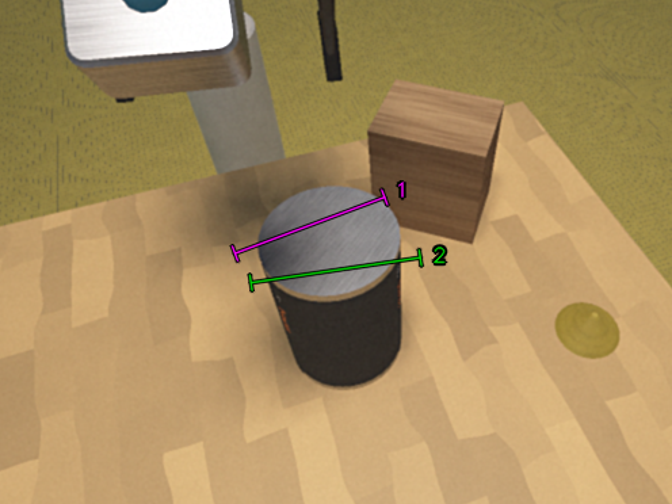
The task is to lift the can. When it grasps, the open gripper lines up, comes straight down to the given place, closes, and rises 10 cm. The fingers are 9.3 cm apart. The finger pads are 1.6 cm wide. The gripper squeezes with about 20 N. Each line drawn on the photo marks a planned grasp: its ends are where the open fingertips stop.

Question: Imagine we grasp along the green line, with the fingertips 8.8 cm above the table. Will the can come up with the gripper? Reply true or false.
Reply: true
